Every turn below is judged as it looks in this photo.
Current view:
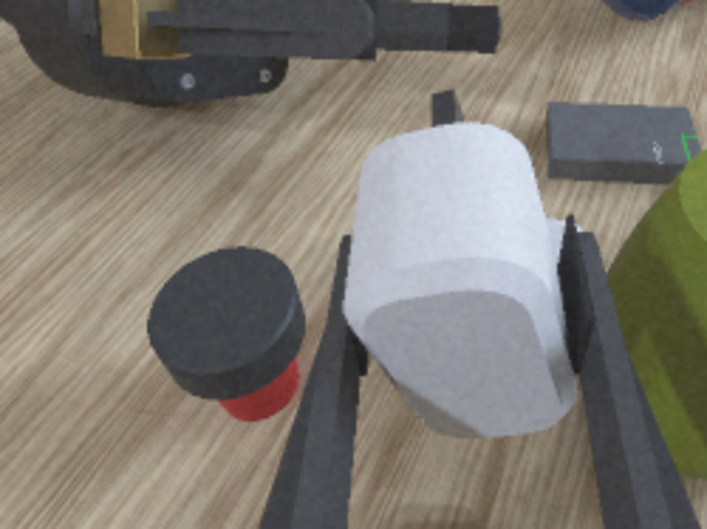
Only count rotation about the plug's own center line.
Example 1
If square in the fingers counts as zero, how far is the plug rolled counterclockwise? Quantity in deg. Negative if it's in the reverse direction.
14.6
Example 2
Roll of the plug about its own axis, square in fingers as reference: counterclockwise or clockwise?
counterclockwise
